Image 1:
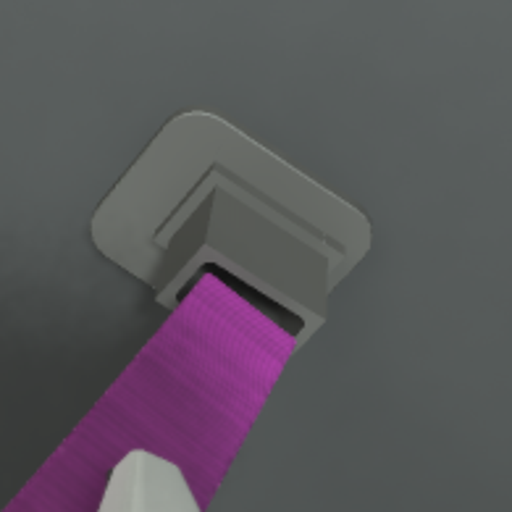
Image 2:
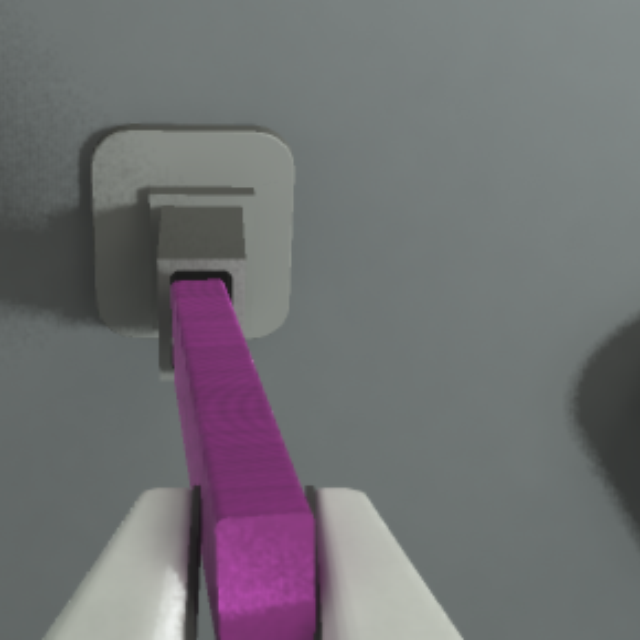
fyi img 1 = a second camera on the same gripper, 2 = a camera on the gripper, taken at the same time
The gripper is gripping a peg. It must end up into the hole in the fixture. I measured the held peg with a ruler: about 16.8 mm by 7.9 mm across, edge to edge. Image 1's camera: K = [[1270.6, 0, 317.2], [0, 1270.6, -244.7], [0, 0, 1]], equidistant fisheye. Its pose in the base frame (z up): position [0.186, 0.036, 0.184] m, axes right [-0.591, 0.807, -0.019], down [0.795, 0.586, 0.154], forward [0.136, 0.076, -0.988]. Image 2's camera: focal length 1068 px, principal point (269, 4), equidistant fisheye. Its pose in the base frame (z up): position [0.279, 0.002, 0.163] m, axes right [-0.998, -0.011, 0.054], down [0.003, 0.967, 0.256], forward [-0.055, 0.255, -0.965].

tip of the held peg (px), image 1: (237, 324)
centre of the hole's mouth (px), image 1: (240, 310)
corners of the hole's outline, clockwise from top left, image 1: (207, 258), (309, 322), (271, 360), (171, 298)
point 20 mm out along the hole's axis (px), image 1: (229, 391)
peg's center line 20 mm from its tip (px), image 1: (200, 378)
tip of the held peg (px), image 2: (199, 334)
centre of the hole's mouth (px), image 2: (201, 322)
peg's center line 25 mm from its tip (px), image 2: (213, 393)
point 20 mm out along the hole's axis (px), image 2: (201, 399)
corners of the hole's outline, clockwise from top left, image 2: (169, 269), (233, 270), (231, 372), (171, 371)
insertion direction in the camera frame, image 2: [-0.05, -0.26, 0.97]
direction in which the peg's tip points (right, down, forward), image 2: [-0.13, 0.00, 0.99]
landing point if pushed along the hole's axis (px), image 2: (199, 322)
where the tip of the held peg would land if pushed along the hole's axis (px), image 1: (238, 312)

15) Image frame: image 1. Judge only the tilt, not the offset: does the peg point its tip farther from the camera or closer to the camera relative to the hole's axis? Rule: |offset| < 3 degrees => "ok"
farther

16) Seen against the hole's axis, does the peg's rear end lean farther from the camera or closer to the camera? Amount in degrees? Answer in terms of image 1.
11.3 degrees closer

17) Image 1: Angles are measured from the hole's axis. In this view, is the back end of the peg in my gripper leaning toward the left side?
Yes

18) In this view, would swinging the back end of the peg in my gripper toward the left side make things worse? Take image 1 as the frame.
Yes
